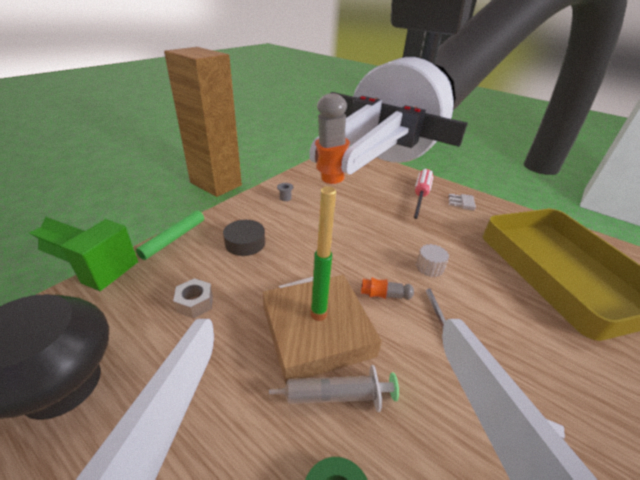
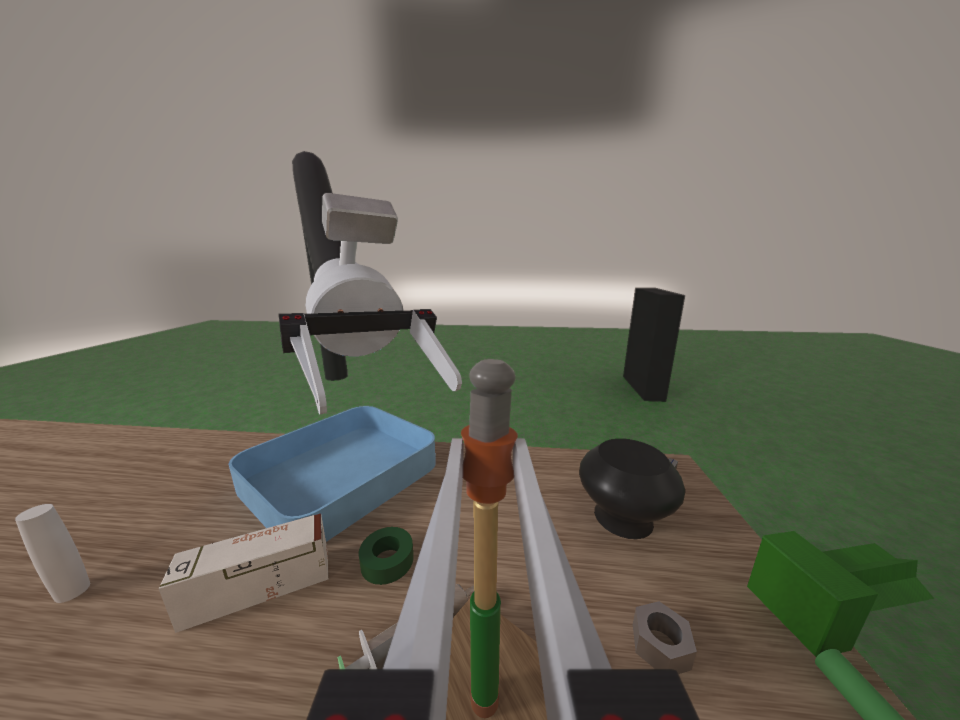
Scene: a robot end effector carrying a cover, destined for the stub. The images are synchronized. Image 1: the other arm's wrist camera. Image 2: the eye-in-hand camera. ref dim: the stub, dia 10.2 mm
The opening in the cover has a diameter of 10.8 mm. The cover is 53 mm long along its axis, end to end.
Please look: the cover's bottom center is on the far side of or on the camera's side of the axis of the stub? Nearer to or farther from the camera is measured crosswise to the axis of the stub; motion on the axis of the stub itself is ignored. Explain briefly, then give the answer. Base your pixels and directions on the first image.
The first image: bottom at (332, 177), stub at (328, 189)
The second image: bottom at (486, 491), stub at (486, 499)
Let g be the gap along the axis, d the offset away from the first image's camera, and s the offset to the right in the first image
s ≈ 2.0 mm
In the first image it looks 7.8 mm out along the axis: 0.87 g + 0.49 d = 7.8
In the second image it looks 2.6 mm out along the axis: 0.77 g - 0.56 d - 0.32 s = 2.6
Solving: g = 6.9 mm, d = 3.7 mm
=> Far side

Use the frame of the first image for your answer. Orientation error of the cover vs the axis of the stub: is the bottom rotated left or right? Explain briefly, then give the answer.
Bottom at (332, 177)
50 mm back along its center line: (331, 100)
If it were straight, that would be at (339, 99)
The difference has a component of 7.6 px left
At about 1.76 px/mm, that's 7.6 / 1.76 = 4.3 mm
Its rear end leans asin(4.3 / 50) = 5° that way, so its bottom points right
=> Right

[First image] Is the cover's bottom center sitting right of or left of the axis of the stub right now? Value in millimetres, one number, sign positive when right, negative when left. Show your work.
Bottom at (332, 177), stub at (328, 189)
Gap along the axis ≈ 6.9 mm
Pushed straight on, it lands at (331, 187)
Its miss has a component of 3.0 px right
Scale that way ≈ 1.5 px/mm
Offset = 3.0 / 1.5 = 2.0 mm
=> +2.0

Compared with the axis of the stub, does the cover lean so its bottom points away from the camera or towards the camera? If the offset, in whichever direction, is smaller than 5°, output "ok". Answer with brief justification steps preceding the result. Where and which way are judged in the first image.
If it were straight, the cover would be seen about 62° from end-on
It's seen about 59° from end-on
Its rear end leans 62 - 59 = 3° towards the camera, so its bottom points away from the camera
=> ok
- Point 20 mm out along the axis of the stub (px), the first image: (330, 161)
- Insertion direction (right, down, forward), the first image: [-0.06, 0.79, 0.62]
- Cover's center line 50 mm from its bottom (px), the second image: (492, 368)
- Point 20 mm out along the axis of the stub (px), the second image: (486, 457)
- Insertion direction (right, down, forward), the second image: [0.00, 0.95, 0.30]
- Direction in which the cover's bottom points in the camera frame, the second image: [-0.04, 0.98, 0.20]
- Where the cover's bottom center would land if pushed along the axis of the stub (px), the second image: (486, 506)
